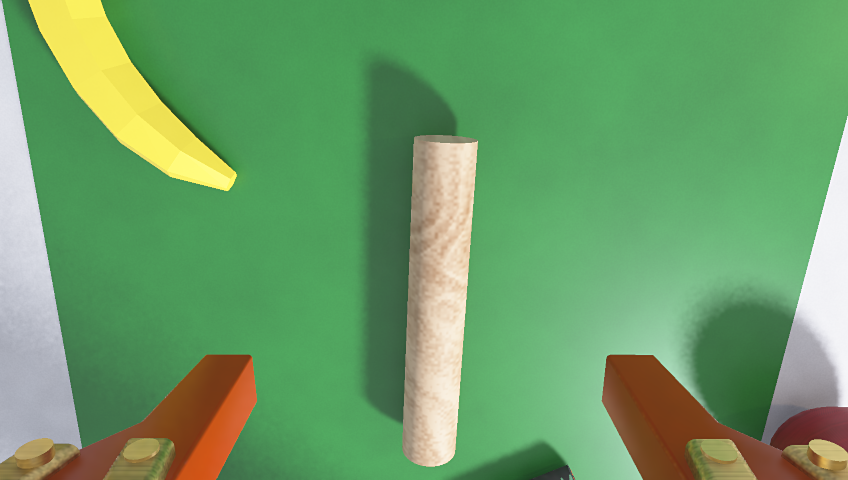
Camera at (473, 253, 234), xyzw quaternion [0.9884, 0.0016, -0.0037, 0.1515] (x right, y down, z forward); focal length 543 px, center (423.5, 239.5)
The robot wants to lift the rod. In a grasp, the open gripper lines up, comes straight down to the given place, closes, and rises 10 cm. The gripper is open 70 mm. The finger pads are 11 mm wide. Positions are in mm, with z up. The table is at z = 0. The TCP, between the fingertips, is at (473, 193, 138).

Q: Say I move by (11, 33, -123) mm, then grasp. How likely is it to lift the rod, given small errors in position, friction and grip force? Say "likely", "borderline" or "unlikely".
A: borderline

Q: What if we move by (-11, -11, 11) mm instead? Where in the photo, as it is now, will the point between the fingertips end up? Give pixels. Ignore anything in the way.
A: (369, 461)

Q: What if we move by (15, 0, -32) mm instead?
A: (486, 312)

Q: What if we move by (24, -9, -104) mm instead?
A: (490, 255)

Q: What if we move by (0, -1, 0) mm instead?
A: (428, 382)
